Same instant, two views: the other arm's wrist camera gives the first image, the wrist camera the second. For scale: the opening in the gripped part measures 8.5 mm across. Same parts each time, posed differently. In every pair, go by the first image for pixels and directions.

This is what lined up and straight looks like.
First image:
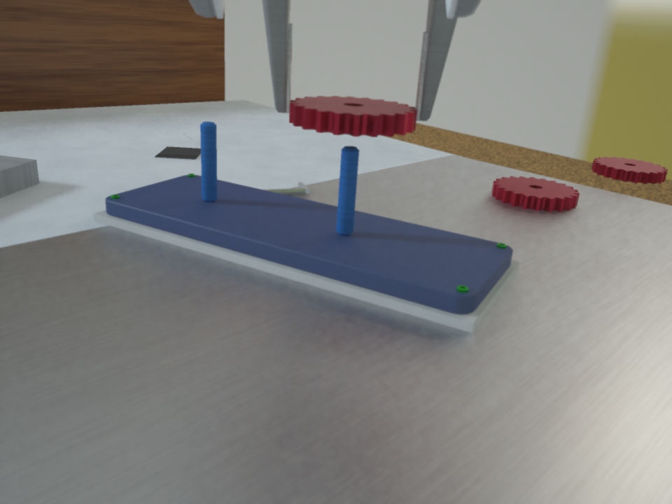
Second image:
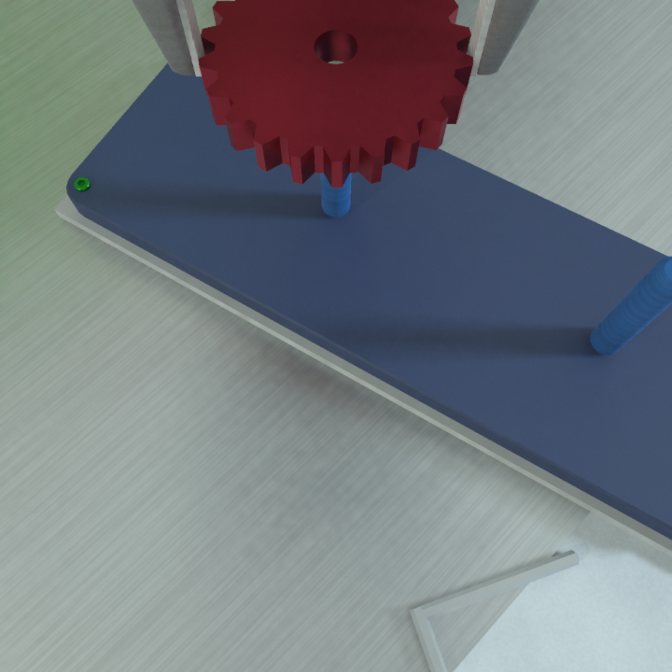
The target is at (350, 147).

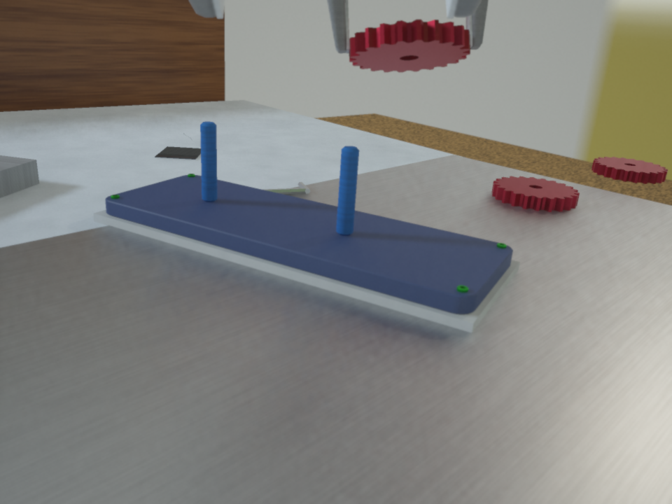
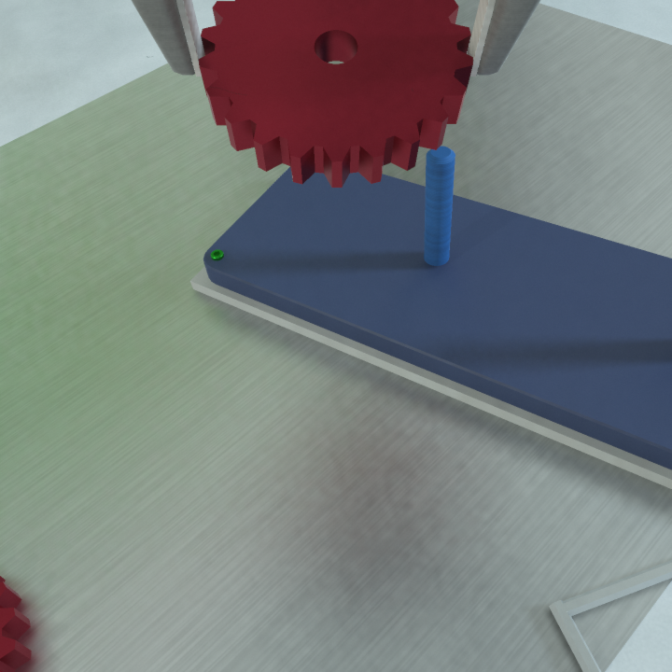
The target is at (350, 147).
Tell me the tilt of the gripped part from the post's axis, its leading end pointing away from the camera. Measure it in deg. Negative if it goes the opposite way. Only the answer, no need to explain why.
-18.1
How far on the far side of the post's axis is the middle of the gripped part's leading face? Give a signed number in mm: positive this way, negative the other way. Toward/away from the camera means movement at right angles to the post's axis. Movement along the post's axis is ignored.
26
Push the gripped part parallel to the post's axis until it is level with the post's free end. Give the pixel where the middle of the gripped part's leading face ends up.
(401, 139)
